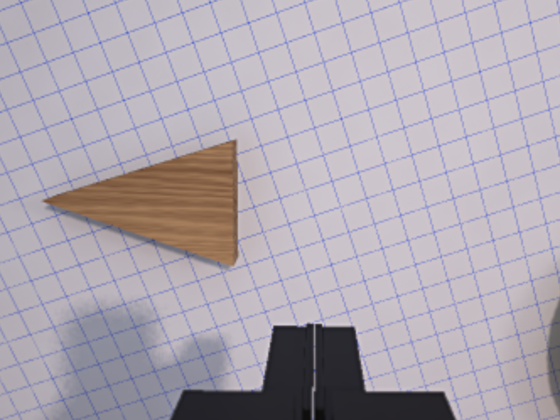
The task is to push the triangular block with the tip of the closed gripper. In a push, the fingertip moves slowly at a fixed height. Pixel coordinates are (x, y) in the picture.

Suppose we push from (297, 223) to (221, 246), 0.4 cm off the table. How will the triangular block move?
It slides, and turns clockwise by about 15° (seen from above).
